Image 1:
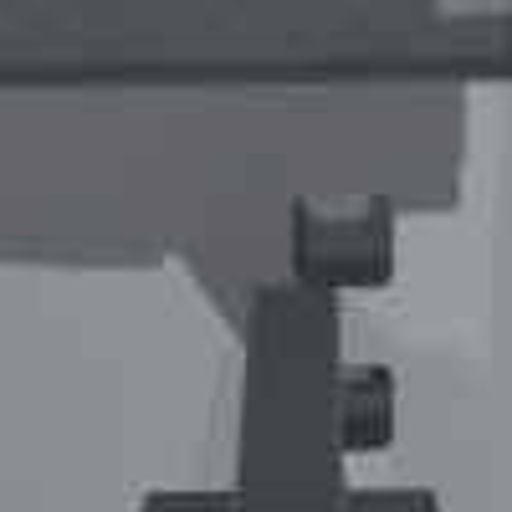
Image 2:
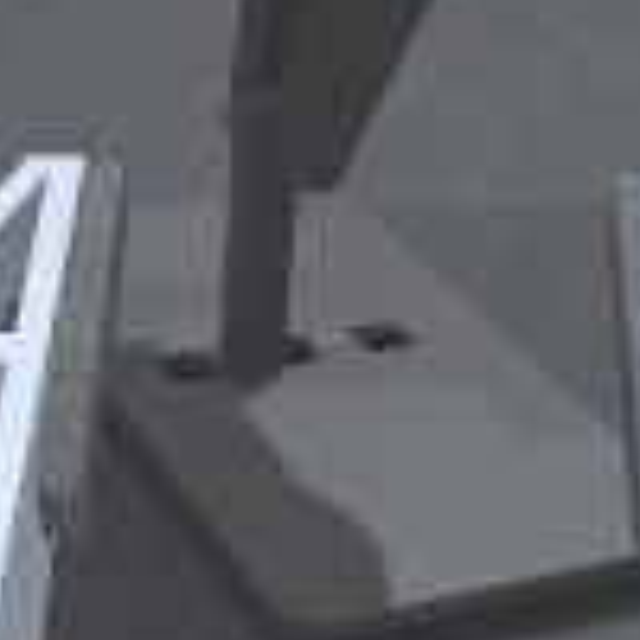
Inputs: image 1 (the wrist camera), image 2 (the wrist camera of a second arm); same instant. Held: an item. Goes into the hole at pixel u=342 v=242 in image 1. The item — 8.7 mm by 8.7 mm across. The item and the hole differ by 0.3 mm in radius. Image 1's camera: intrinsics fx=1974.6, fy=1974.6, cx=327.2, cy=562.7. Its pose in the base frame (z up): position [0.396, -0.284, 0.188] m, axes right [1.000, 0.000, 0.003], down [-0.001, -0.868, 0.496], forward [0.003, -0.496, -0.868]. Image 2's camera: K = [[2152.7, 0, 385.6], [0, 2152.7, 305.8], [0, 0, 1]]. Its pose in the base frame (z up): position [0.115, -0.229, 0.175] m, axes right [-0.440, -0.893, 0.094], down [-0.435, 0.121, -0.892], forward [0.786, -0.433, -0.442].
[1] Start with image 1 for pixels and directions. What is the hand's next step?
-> Shift the item 4.5 mm right and 8.4 mm toward the camera. Then guide it straight in.
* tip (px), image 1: (295, 330)
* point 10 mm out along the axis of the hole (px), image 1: (343, 281)
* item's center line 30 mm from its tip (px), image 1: (291, 472)
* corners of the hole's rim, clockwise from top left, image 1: (292, 196), (391, 194), (392, 287), (295, 289)
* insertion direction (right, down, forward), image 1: [0.00, -0.50, 0.87]
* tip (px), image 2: (250, 363)
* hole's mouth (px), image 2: (190, 365)
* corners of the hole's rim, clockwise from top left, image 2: (153, 356), (206, 348), (228, 374), (175, 382)
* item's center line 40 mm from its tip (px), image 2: (267, 133)
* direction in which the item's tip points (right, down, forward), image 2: [-0.09, 0.89, 0.44]
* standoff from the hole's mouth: 1.4 mm
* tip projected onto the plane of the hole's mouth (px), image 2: (249, 371)
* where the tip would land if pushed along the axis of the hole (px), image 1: (295, 325)
